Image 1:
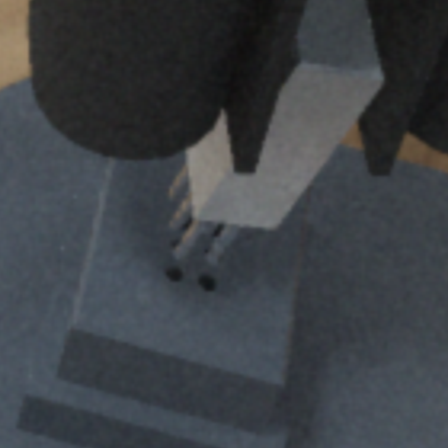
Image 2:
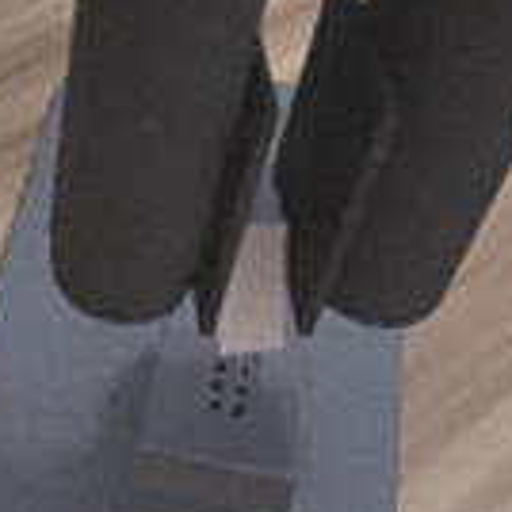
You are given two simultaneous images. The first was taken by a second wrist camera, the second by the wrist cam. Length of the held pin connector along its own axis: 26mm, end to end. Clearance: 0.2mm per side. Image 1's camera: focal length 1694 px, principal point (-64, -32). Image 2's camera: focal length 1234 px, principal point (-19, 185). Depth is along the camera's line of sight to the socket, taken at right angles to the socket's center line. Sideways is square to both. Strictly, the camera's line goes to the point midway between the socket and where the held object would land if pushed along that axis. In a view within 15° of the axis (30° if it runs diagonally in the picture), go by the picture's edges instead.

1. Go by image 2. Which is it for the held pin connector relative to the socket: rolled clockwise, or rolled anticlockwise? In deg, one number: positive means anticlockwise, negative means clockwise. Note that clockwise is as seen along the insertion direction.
15

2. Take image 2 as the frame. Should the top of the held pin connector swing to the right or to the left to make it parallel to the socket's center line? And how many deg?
8° right

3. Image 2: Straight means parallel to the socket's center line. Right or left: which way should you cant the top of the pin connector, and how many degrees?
Right, 8 degrees

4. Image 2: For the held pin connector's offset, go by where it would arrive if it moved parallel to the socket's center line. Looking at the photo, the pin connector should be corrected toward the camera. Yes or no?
Yes

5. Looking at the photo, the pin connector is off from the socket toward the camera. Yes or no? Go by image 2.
No

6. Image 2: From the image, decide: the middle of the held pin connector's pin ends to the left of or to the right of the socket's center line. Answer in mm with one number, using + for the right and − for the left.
1.0

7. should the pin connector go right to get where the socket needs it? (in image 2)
no
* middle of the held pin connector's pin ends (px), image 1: (191, 226)
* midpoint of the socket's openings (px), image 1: (196, 250)
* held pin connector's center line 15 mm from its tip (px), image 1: (266, 115)
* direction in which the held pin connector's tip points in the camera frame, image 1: [-0.23, 0.63, 0.74]
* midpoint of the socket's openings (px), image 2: (228, 387)
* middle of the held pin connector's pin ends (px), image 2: (245, 361)
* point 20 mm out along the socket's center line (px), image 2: (256, 271)
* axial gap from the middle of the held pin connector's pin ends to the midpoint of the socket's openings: 4.1 mm
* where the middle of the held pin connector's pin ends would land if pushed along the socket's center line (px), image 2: (240, 383)
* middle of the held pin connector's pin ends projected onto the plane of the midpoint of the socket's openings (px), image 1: (181, 256)

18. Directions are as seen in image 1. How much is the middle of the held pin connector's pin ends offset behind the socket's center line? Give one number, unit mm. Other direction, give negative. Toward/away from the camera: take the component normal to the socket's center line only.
-1.0

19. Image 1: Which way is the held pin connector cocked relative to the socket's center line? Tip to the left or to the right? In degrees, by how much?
8° left

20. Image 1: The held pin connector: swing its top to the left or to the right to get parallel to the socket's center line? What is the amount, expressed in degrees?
8° left
